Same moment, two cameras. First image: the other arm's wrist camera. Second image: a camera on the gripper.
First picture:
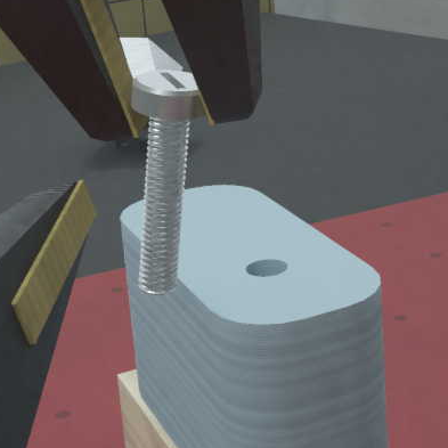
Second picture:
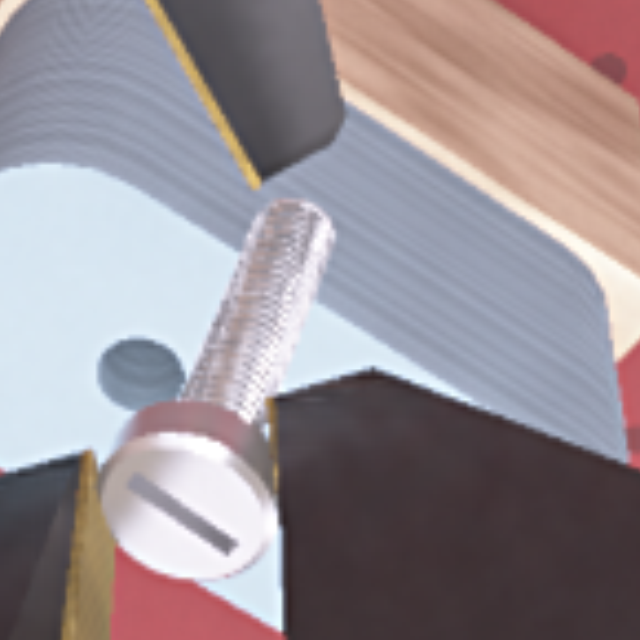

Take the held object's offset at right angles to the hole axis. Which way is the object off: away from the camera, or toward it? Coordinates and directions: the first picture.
toward

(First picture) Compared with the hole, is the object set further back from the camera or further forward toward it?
Further forward

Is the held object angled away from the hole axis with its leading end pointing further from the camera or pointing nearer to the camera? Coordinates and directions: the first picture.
Further

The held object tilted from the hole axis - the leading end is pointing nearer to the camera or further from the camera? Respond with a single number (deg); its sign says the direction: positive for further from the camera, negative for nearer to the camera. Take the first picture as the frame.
3.7
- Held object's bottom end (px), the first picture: (157,286)
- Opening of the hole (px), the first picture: (266,267)
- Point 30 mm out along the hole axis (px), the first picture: (253,85)
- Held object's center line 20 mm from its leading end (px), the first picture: (166,165)
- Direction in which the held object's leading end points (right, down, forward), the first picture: [-0.11, 0.95, 0.29]
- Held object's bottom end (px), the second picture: (295,230)
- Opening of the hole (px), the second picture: (140,375)
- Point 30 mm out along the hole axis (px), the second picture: (95,627)
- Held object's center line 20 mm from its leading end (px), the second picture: (232,389)
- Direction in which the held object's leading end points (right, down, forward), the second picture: [0.24, -0.57, 0.78]
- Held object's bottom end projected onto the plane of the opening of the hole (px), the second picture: (295,226)
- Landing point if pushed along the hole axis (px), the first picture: (157,290)

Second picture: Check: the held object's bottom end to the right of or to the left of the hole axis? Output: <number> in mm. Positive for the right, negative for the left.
10.0

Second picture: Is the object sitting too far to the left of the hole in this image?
No
